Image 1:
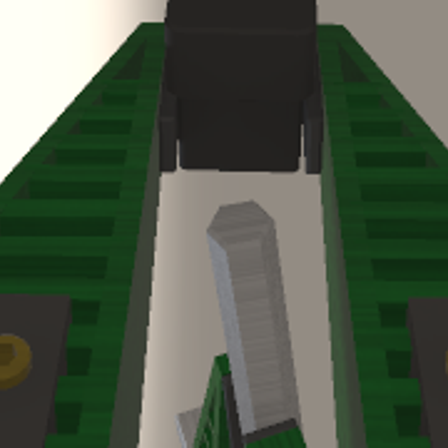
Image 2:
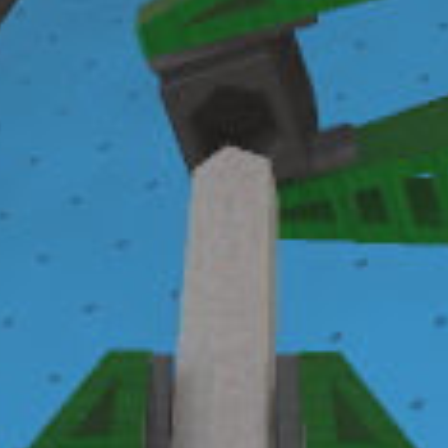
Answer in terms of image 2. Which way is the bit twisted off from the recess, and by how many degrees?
Clockwise, 8°

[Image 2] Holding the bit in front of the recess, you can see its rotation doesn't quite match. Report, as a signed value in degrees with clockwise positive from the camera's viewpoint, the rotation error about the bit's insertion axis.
+8 degrees

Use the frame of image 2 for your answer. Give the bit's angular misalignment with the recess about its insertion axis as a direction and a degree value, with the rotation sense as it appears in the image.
clockwise 8 deg

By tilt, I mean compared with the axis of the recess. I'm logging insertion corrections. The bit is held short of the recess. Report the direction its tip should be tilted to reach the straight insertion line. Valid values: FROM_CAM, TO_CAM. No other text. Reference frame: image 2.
FROM_CAM
